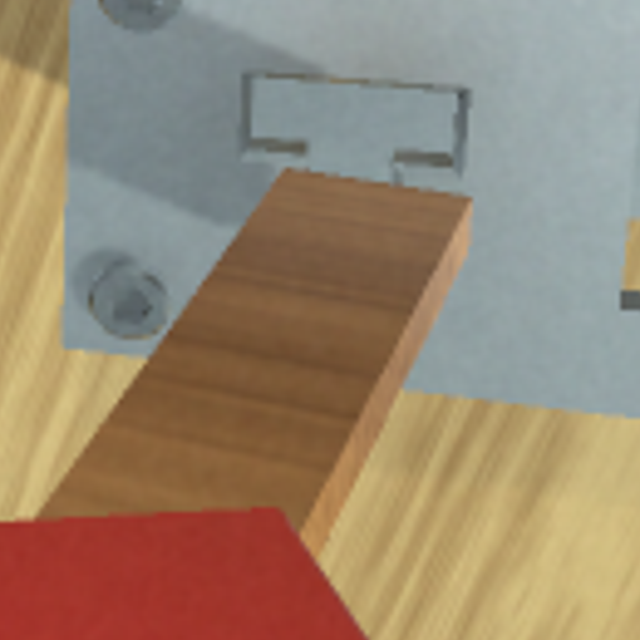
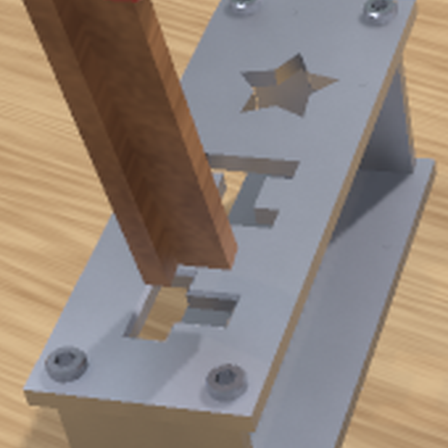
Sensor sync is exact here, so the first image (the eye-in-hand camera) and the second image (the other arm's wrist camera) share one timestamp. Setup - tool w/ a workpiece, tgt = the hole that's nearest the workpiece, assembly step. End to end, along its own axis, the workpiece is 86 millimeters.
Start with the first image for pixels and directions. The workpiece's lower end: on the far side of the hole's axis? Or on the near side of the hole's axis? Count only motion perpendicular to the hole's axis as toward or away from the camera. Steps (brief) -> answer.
The first image: tip at [373, 259], hole at [348, 177]
The second image: tip at [196, 258], hole at [186, 306]
Let g be the gap along the axis, d the offset away from the first image's camera, and s the offset to the right in the first image
s ≈ 2.3 mm
In the first image it looks 5.8 mm out along the axis: 0.37 g + 0.93 d - 0.01 s = 5.8
In the second image it looks 7.0 mm out along the axis: 0.73 g - 0.33 d + 0.6 s = 7.0
Solving: g = 8.9 mm, d = 2.7 mm
Answer: far side
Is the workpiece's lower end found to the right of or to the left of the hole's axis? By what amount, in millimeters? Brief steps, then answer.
Tip at [373, 259], hole at [348, 177]
Gap along the axis ≈ 8.9 mm
Pushed straight in, it lands at [376, 213]
Its miss has a component of 31.2 px right
Scale that way ≈ 13.8 px/mm
Offset = 31.2 / 13.8 = 2.3 mm
Answer: 2.3 mm right
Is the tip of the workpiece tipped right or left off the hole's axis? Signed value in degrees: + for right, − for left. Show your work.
Tip at [373, 259]
30 mm back along its center line: [271, 437]
If it were straight, that would be at [361, 450]
The difference has a component of 91.1 px left
At about 16.88 px/mm, that's 91.1 / 16.88 = 5.4 mm
Its back end leans asin(5.4 / 30) = 10° that way, so its tip points right
Answer: +10
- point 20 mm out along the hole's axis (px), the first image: [338, 283]
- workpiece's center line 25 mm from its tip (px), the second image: [158, 158]
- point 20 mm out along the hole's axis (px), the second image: [162, 214]
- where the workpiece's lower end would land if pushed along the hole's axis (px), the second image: [206, 298]
